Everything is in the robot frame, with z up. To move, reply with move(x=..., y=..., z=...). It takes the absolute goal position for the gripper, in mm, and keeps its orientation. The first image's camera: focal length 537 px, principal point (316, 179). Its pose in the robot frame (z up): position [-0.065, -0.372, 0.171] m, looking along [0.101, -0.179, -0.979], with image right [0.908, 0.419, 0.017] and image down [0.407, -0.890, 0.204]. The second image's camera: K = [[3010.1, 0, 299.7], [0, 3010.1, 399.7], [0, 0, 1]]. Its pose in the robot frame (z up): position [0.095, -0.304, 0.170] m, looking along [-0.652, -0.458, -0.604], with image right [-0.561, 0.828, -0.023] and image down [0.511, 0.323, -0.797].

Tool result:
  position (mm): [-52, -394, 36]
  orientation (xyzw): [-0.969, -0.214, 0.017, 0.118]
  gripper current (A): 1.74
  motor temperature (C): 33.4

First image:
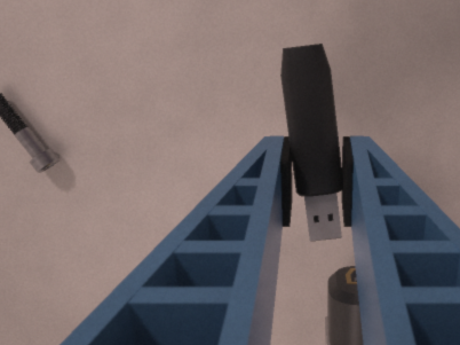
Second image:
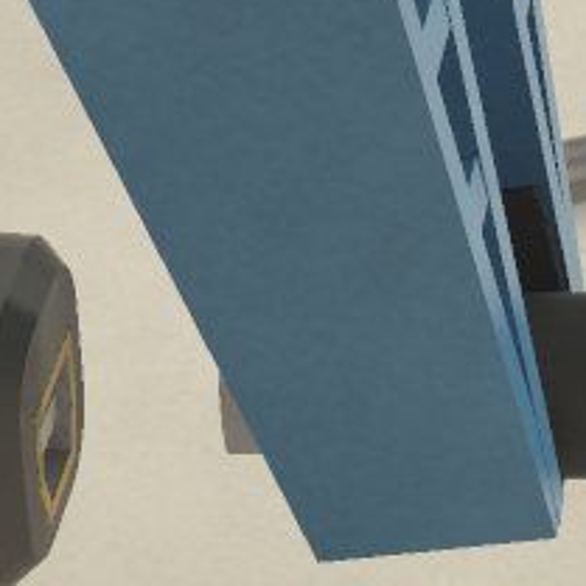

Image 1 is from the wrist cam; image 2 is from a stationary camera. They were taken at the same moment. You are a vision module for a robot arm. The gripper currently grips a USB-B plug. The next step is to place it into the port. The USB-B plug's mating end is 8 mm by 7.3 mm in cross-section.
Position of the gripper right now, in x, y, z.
[-52, -394, 36]
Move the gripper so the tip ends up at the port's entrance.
move(x=-38, y=-398, z=39)
